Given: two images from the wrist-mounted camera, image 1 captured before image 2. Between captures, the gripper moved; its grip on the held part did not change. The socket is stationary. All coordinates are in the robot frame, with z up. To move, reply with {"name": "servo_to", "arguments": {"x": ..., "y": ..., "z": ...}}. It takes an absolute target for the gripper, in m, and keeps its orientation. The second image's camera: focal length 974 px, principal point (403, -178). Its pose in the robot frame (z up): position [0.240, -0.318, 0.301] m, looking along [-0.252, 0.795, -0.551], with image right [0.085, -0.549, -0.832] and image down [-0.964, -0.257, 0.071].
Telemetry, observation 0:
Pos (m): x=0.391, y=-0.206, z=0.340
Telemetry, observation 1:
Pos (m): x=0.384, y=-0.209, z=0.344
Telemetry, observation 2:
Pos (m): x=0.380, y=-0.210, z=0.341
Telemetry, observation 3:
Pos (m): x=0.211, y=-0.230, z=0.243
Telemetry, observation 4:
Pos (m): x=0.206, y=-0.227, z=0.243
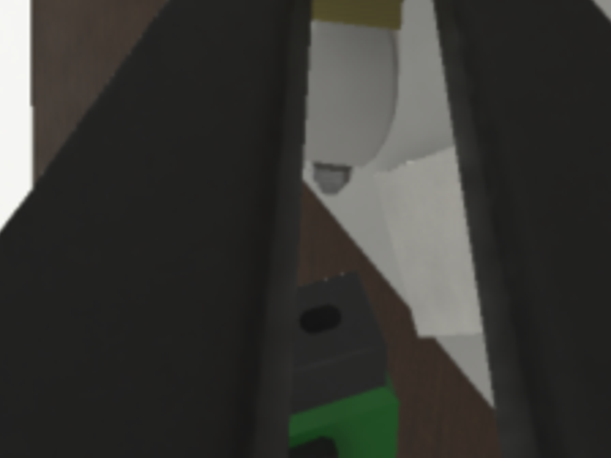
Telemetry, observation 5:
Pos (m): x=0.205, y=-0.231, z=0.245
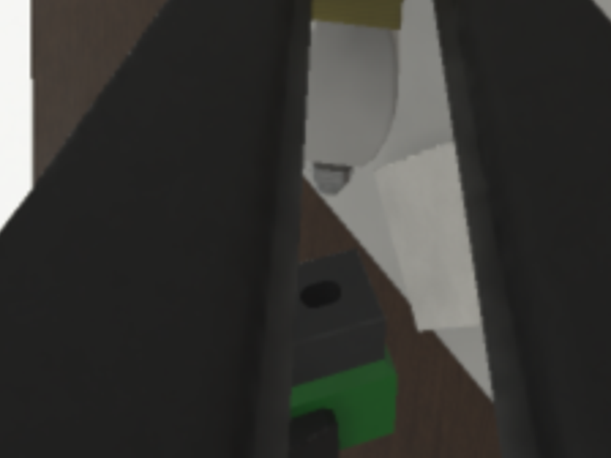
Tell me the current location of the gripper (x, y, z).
x=0.205, y=-0.231, z=0.245
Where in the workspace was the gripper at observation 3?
x=0.211, y=-0.230, z=0.243
